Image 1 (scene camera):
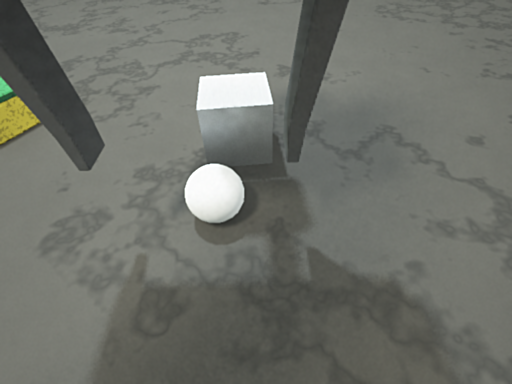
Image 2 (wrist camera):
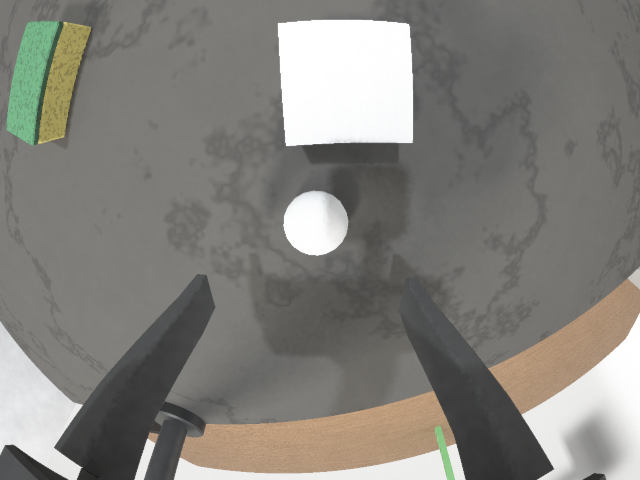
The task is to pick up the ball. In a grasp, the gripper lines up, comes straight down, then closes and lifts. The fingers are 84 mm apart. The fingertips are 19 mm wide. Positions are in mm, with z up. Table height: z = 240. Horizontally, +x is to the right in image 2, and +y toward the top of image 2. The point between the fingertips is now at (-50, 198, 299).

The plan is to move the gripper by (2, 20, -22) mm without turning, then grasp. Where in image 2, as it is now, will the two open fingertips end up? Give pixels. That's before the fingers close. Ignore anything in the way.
(222, 231) and (400, 232)

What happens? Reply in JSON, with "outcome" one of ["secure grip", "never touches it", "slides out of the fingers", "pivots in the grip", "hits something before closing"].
{"outcome": "never touches it"}
